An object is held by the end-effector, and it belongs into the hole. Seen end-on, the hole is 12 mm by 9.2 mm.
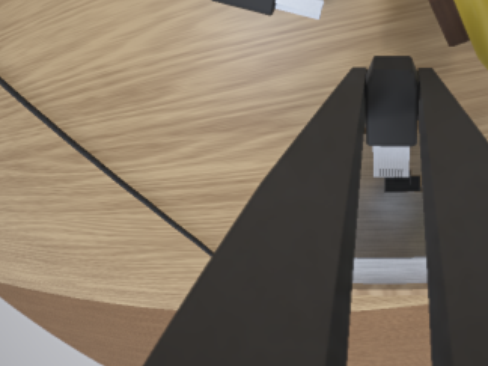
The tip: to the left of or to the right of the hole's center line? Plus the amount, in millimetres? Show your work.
Tip at (391, 171), hole at (402, 183)
Gap along the axis ≈ 5.0 mm
Pushed straight in, it lands at (391, 180)
Its miss has a component of 11.7 px to the left
Scale that way ≈ 2.9 px/mm
Offset = 11.7 / 2.9 = 4.0 mm
=> 4.0 mm left
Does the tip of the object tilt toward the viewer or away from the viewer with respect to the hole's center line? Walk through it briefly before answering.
If it were straight, the object would be seen about 41° from end-on
It's seen about 49° from end-on
Its tail end leans 49 - 41 = 8° away from the viewer, so its tip points toward the viewer
=> toward
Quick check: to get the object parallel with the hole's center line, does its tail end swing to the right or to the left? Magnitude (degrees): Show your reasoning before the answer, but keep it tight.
Tip at (391, 171)
30 mm back along its center line: (392, 95)
If it were straight, that would be at (390, 104)
The difference has a component of 1.0 px to the right
At about 3.37 px/mm, that's 1.0 / 3.37 = 0.3 mm
Its tail end leans asin(0.3 / 30) = 1° that way, so its tip points to the left
=> 1 degree left
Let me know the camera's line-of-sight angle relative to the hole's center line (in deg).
39
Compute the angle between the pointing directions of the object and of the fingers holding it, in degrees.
90
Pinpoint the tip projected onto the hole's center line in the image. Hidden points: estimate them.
(403, 174)
